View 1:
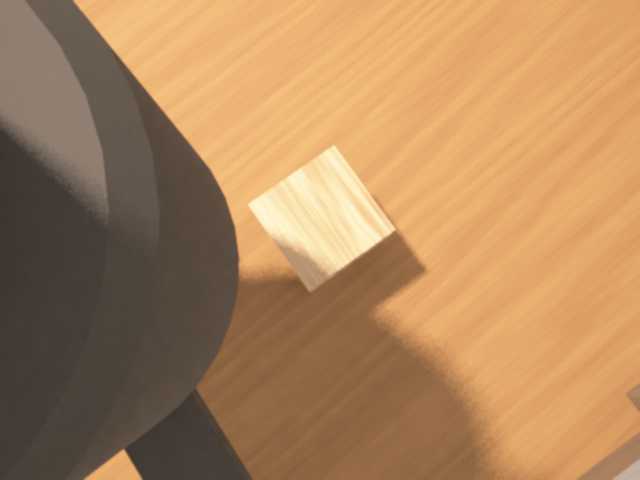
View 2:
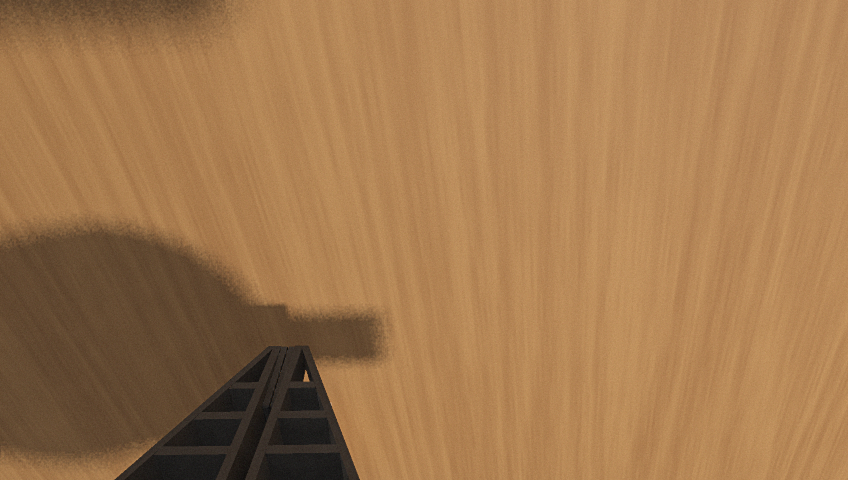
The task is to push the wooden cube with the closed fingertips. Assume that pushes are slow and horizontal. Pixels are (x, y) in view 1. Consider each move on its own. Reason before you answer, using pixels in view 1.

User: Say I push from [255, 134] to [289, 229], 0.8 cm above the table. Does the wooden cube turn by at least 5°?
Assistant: Center of mass: [321, 224]
Looking along the push, its line passes 1.1 cm right of the center of mass.
Pushing on the right turns it counterclockwise.
Answer: Yes

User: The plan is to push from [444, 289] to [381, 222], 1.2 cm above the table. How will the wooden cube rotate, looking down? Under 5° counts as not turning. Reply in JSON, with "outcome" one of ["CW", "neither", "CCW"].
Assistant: Center of mass: [321, 224]
Looking along the push, its line passes 1.7 cm right of the center of mass.
Pushing on the right turns it counterclockwise.
Answer: {"outcome": "CCW"}
